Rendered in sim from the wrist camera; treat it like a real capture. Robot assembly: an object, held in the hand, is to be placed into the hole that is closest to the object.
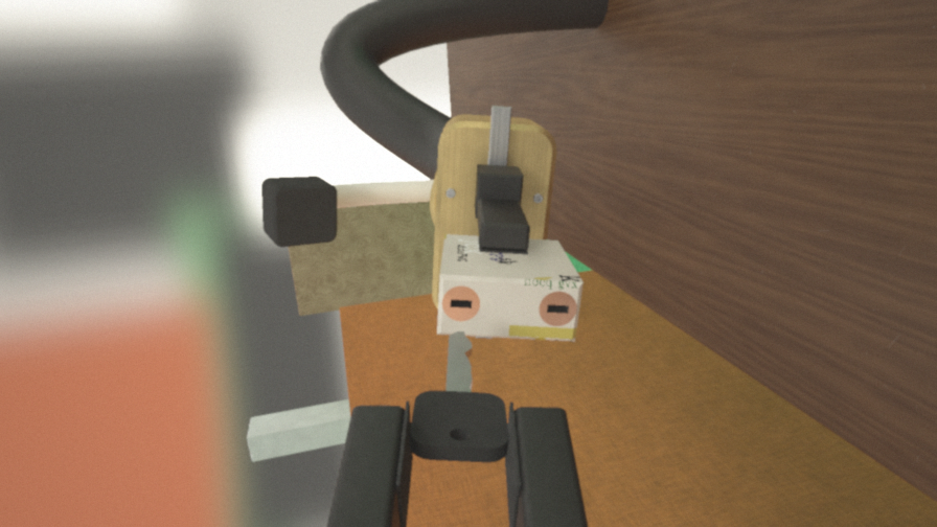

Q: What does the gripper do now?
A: It's lined up and straight, so slide it straight in.
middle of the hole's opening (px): [461, 303]
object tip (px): [460, 335]
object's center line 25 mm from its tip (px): [460, 379]
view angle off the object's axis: 26 degrees
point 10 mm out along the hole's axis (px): [460, 316]
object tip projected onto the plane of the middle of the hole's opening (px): [461, 304]
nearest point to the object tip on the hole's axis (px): [460, 334]
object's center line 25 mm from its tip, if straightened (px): [460, 379]
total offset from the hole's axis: 0.1 mm
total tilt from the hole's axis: 0 degrees
